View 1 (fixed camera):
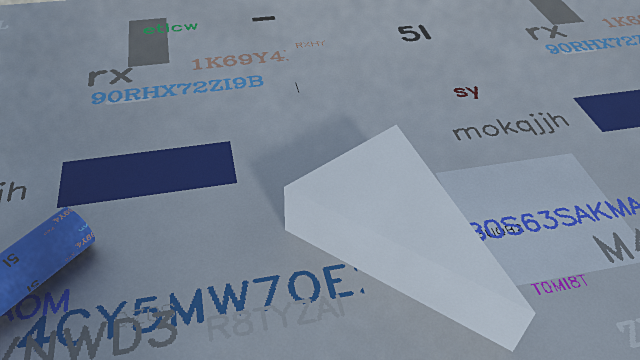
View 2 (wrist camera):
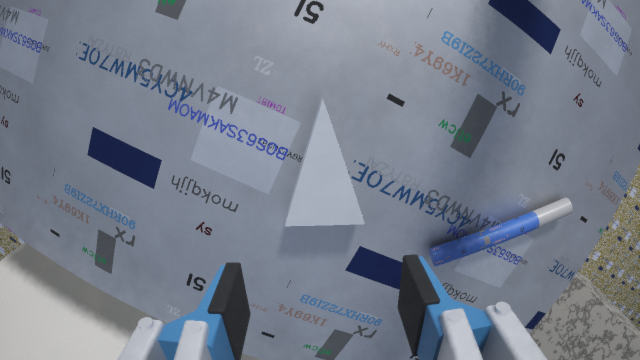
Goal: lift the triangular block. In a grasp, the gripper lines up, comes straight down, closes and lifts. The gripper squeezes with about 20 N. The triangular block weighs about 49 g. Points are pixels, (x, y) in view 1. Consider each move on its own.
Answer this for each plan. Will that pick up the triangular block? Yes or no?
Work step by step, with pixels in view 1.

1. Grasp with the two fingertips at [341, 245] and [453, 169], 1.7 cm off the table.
Way in: clear.
The fingers overlap it by 0.7 cm from their tips.
Width at the pads: 4.4 cm
Once gripped, the pads press on it about 20° from head-on.
Weight: about 49 g
Center of mass: [393, 220], 0.1 cm horizontally from the middle of where it's gripped
The pads can hold that.
Answer: Yes

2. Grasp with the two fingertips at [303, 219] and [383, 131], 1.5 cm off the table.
Way in: clear.
The fingers overlap it by 0.8 cm from their tips.
Width at the pads: 5.1 cm
Once gripped, the pads press on it head-on.
Weight: about 49 g
Center of mass: [393, 220], 2.3 cm horizontally from the middle of where it's gripped
The pads can hold that.
Answer: Yes
